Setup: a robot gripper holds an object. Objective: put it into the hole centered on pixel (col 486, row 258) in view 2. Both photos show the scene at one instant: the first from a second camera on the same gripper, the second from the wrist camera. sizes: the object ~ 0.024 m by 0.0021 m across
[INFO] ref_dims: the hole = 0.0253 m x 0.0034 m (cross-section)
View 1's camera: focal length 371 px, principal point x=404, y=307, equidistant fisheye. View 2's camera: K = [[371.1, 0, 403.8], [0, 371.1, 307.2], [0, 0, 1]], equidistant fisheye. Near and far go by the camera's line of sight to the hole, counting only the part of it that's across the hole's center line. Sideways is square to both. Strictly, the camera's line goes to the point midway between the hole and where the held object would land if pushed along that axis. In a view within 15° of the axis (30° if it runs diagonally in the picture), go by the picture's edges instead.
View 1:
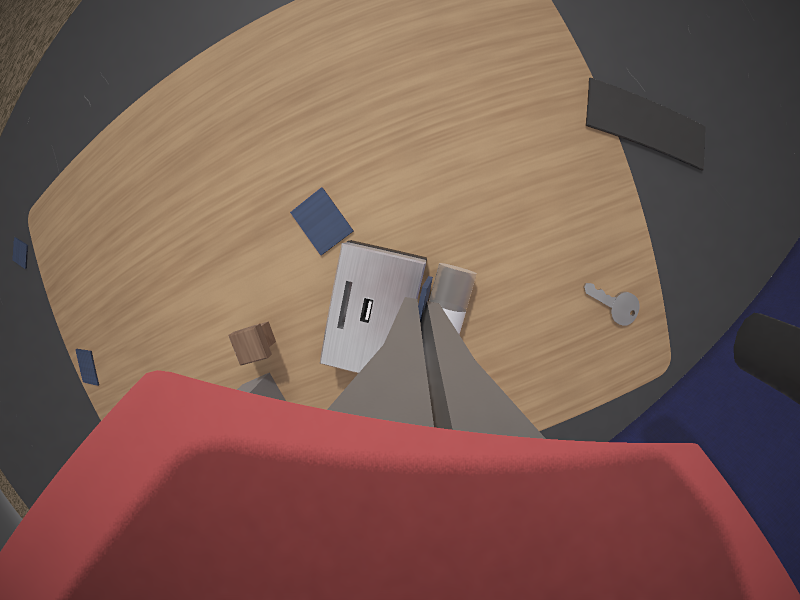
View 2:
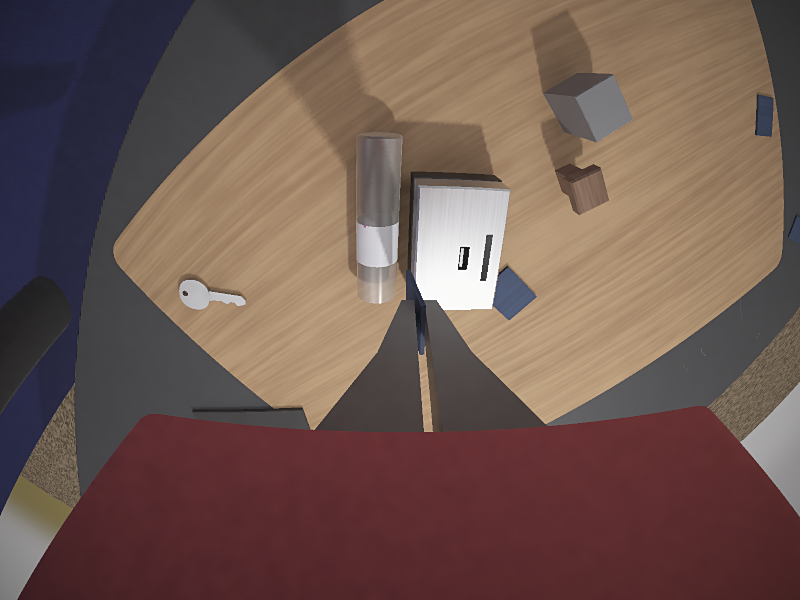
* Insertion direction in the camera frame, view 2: [-0.08, -0.55, 0.83]
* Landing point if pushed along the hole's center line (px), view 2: x=406, y=283
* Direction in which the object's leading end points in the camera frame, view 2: [-0.18, -0.53, 0.83]
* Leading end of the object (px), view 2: x=408, y=292
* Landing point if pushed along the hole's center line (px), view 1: x=425, y=297
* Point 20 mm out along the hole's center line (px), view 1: x=335, y=314
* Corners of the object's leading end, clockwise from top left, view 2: x=405, y=269, x=410, y=269, x=410, y=313, x=405, y=314
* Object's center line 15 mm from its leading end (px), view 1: x=422, y=307
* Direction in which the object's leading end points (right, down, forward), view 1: [0.14, -0.21, 0.97]
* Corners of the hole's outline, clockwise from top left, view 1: x=346, y=280, x=352, y=282, x=343, y=329, x=337, y=327
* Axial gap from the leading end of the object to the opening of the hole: 9 mm
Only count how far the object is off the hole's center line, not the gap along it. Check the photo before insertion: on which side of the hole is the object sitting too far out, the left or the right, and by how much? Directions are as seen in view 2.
The left, 41 mm
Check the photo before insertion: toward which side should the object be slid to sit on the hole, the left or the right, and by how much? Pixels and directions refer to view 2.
The right, 41 mm
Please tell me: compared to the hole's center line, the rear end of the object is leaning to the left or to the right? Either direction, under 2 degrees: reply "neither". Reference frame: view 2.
Right
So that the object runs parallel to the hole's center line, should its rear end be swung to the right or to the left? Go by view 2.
Left
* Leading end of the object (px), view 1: x=425, y=300
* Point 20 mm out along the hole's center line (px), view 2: x=498, y=278
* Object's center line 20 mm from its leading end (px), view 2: x=416, y=315
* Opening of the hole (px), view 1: x=344, y=305
